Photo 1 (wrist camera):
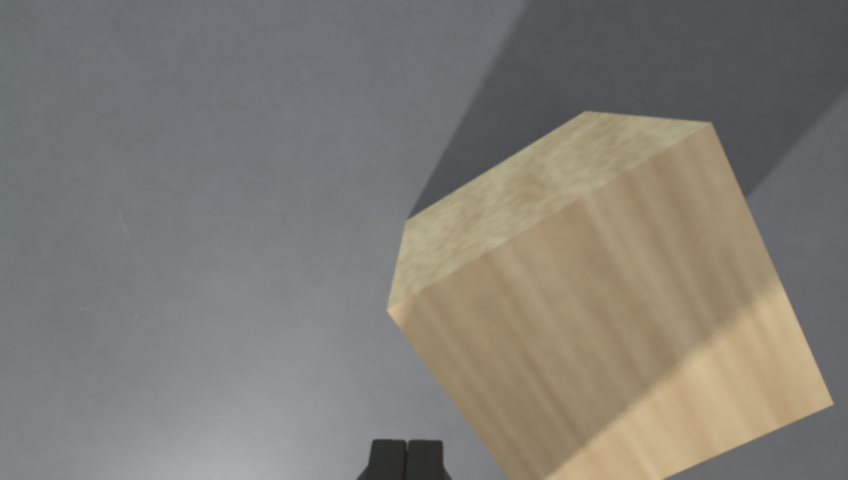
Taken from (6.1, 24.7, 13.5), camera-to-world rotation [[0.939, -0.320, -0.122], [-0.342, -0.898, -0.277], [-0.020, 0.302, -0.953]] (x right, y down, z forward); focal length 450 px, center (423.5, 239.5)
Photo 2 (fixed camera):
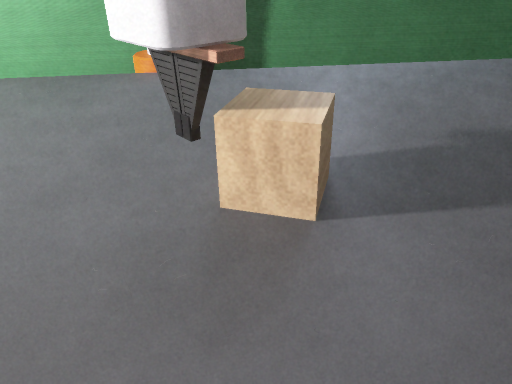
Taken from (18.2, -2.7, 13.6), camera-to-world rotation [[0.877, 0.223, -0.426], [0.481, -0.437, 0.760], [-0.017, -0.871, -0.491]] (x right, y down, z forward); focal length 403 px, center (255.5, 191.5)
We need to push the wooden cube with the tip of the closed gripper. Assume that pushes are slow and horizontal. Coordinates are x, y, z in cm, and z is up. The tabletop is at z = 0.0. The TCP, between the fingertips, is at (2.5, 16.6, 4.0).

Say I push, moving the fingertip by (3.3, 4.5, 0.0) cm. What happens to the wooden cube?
It slides, and turns clockwise by about 30° (seen from above).

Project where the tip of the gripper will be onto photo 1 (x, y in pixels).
(473, 259)

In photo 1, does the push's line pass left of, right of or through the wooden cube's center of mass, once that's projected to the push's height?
Left of it

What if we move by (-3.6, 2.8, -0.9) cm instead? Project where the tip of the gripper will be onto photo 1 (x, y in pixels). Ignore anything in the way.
(252, 383)

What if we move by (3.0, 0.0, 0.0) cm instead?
(517, 420)
